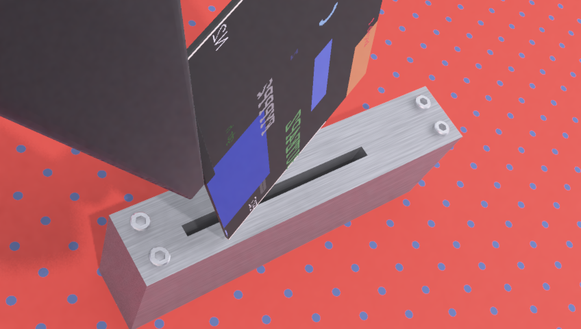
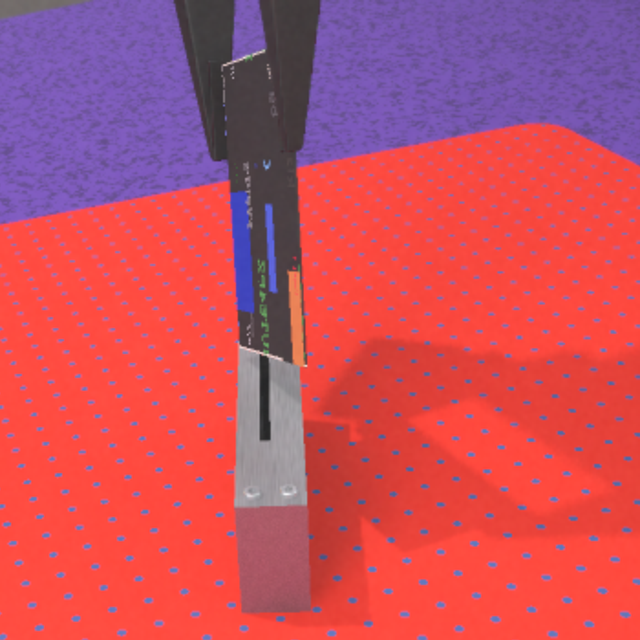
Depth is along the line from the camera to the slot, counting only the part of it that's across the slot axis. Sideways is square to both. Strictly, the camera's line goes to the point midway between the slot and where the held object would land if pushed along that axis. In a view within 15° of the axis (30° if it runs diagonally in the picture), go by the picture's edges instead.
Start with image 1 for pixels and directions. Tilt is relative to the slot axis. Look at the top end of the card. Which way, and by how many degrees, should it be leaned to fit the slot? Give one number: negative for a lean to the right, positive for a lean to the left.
-9°

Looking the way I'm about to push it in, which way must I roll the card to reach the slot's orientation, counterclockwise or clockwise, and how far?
Clockwise, 21°.

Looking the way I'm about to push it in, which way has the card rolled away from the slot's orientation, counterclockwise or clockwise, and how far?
Counterclockwise, 21°.

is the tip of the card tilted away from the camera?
yes

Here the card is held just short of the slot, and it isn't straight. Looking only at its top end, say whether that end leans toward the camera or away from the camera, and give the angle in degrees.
Toward the camera, 18°

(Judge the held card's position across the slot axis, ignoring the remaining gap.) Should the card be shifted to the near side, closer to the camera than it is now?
Yes

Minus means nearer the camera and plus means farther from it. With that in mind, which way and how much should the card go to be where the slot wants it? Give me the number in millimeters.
-3 mm

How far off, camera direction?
3 mm too far from the camera.
